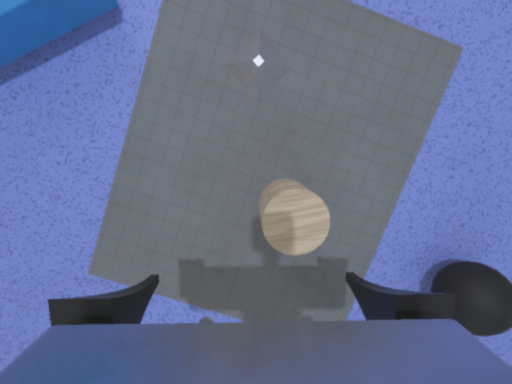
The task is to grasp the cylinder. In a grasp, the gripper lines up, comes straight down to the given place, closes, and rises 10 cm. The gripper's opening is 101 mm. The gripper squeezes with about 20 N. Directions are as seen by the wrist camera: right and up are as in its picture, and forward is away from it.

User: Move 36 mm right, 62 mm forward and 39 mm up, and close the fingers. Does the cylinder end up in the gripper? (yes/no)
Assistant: yes

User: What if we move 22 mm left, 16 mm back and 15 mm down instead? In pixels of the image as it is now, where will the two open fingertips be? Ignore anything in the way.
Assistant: (101, 319) and (310, 316)

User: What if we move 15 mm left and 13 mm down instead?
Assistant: (130, 302) and (317, 300)

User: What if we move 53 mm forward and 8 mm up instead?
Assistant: (184, 244) and (322, 243)

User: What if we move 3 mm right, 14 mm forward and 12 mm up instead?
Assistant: (172, 250) and (342, 249)
